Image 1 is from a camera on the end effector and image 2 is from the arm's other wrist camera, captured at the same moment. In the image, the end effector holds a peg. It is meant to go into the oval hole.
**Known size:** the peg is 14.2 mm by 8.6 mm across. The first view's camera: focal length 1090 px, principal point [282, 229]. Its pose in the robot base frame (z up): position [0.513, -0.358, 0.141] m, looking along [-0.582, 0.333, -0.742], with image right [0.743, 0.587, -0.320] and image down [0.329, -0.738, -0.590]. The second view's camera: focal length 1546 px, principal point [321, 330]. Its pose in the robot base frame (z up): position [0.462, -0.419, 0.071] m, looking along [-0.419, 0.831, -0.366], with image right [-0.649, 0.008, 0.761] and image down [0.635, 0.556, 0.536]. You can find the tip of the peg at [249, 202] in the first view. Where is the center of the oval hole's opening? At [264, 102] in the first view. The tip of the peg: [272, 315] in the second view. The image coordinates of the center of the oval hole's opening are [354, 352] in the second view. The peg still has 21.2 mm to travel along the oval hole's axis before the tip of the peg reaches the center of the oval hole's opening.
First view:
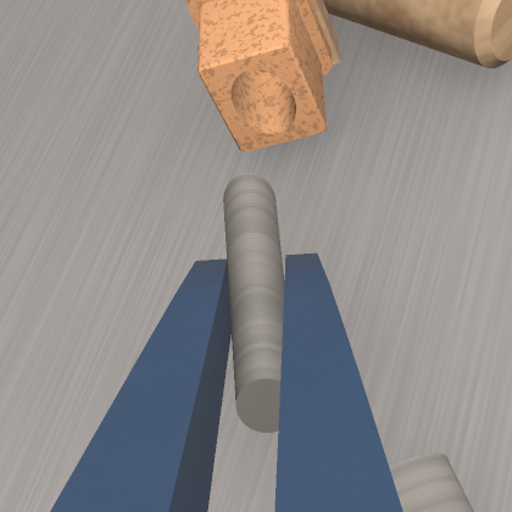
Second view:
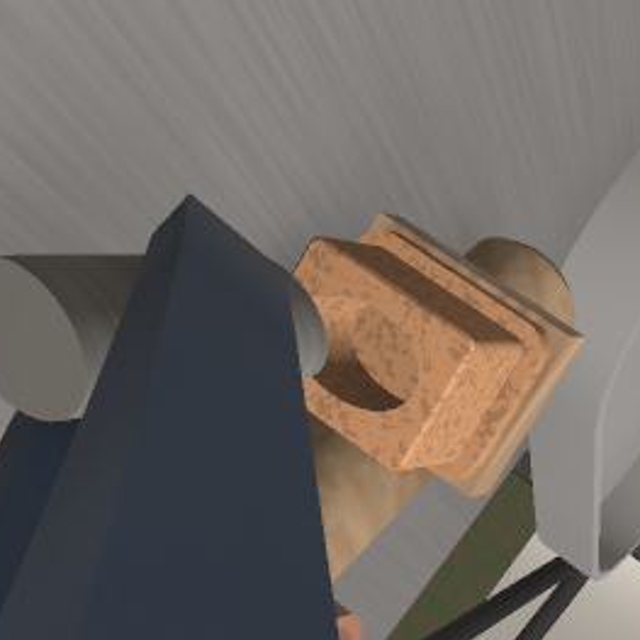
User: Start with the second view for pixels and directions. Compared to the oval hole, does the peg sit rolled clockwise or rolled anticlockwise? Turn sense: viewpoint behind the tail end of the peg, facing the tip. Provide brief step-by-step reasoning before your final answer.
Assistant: Across its tip, its midline runs from [227, 262] to [318, 370]
Matched to the oval hole, that would run from [216, 276] to [329, 355]
So it's rolled about 15° clockwise
Final answer: clockwise

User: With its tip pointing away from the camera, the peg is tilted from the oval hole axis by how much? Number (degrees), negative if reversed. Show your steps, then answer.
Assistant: If it were straight, the peg would be seen about 27° from end-on
It's seen about 28° from end-on
Its tail end leans 28 - 27 = 1° further from the camera, so its tip points nearer to the camera
Final answer: -1

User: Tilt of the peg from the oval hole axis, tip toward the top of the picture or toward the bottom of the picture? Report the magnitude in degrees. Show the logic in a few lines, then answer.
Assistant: Tip at [272, 315]
30 mm back along its center line: [91, 331]
If it were straight, that would be at [95, 306]
The difference has a component of 25.4 px toward the bottom of the picture
At about 13.02 px/mm, that's 25.4 / 13.02 = 2.0 mm
Its tail end leans asin(2.0 / 30) = 4° that way, so its tip points toward the top of the picture
Final answer: up, 4 degrees

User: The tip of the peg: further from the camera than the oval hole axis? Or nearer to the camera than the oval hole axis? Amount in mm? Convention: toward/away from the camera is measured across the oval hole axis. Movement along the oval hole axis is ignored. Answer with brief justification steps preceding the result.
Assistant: The second view: tip at [272, 315], oval hole at [354, 352]
The first view: tip at [249, 202], oval hole at [264, 102]
Let g be the gap along the axis, d the offset away from the second view's camera, and s the offset downward in the second view
s ≈ -3.4 mm
In the second view it looks 7.8 mm out along the axis: 0.4 g + 0.91 d + 0.02 s = 7.8
In the first view it looks 16.3 mm out along the axis: 0.7 g + 0.47 d - 0.54 s = 16.3
Solving: g = 21.1 mm, d = -0.6 mm
Final answer: nearer, 0.6 mm

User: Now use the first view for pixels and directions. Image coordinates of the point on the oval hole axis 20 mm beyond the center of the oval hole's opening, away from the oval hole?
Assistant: [266, 188]

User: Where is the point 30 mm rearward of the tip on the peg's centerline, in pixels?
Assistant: [262, 353]

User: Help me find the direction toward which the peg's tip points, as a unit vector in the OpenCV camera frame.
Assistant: [-0.08, -0.75, 0.66]

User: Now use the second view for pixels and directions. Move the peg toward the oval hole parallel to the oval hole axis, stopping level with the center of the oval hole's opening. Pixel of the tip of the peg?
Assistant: [362, 320]

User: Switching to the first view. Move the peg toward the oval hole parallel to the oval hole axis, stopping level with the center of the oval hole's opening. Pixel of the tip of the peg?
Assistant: [248, 111]

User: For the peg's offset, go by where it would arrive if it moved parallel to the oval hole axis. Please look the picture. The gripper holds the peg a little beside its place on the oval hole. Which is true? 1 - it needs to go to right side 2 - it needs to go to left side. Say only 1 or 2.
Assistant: 1

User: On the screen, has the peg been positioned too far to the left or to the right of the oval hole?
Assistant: It has been positioned too far to the left.
